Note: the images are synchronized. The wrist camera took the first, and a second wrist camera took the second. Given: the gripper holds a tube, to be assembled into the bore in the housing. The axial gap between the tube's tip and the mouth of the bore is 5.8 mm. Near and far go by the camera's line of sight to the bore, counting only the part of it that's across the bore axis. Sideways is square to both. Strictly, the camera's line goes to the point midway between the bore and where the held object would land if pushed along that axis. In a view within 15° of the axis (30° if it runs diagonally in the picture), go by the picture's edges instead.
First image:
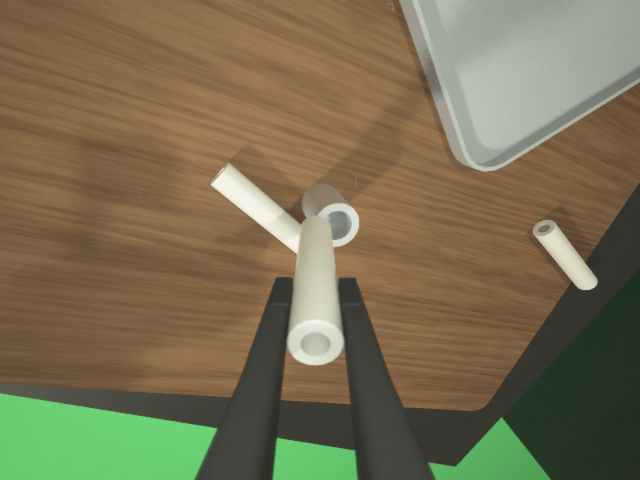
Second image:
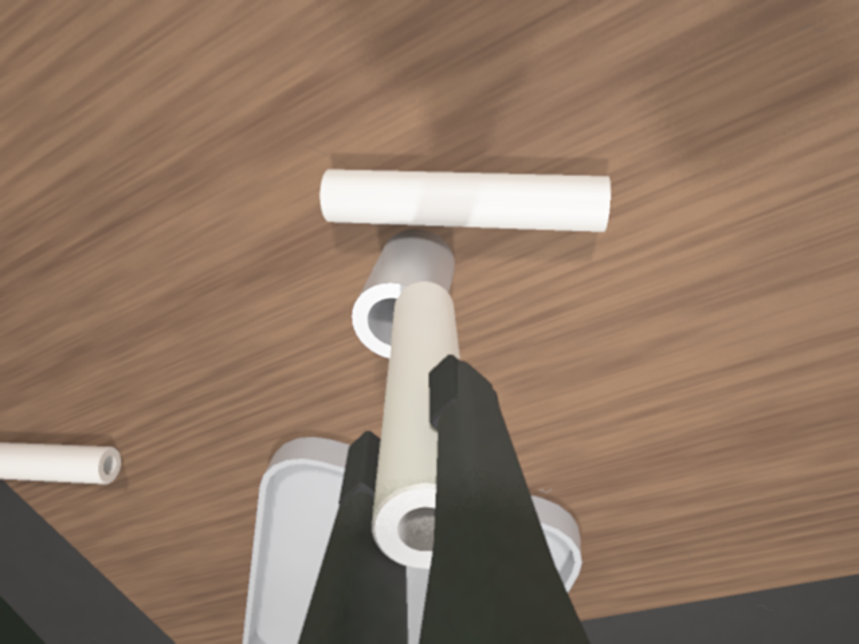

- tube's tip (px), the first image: [315, 230]
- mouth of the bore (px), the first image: [336, 225]
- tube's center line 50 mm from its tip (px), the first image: [315, 283]
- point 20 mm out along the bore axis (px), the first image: [348, 242]
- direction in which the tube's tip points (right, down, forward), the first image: [-0.01, -0.40, 0.92]
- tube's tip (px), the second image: [424, 309]
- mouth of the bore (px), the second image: [395, 322]
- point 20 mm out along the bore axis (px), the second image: [379, 364]
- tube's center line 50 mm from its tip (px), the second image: [425, 412]
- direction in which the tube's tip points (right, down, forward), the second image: [-0.01, -0.40, 0.92]
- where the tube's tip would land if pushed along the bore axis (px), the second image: [427, 298]
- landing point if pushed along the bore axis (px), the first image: [313, 225]

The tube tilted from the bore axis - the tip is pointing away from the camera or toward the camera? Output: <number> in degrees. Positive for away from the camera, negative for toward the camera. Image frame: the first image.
7

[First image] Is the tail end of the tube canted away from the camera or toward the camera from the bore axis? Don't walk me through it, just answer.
toward

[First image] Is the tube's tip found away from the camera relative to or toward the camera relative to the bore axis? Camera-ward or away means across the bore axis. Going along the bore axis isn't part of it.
toward

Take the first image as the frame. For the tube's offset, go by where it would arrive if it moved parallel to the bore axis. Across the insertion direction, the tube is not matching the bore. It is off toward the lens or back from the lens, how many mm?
Toward the lens, 6.8 mm.

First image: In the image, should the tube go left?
No
